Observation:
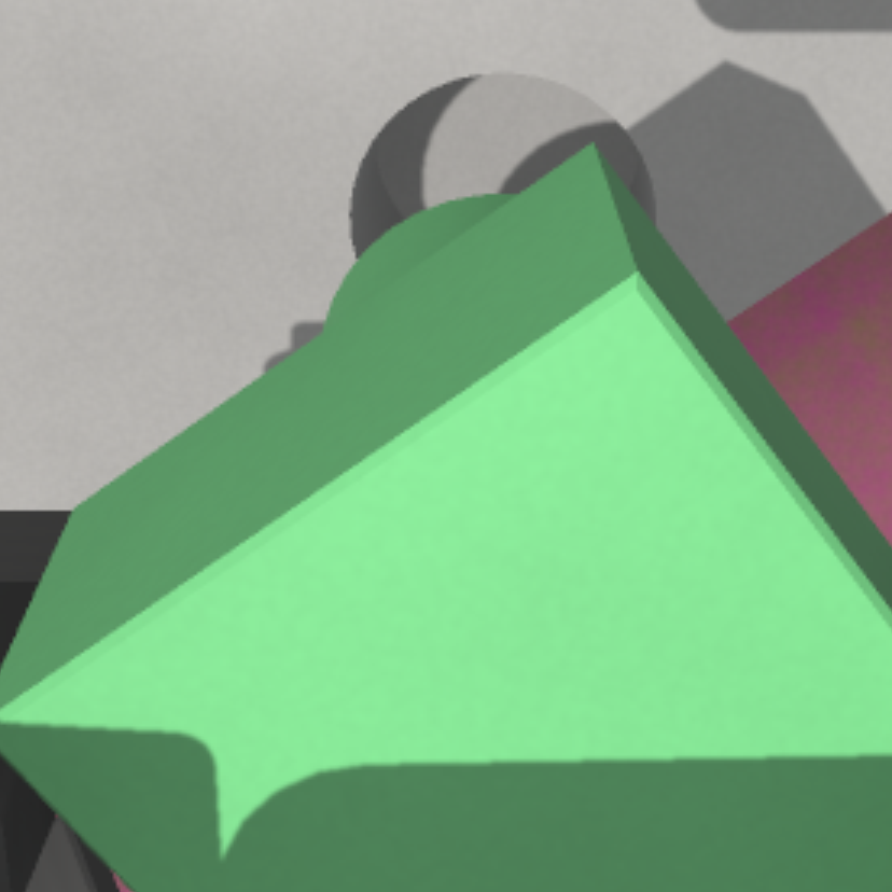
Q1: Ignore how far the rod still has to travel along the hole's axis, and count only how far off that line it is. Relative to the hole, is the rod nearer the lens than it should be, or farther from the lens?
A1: Farther
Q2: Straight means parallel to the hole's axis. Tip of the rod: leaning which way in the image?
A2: Left
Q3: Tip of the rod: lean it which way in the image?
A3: Right
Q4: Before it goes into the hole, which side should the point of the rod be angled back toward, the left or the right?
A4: It should be angled back toward the right.
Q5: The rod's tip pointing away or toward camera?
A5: away
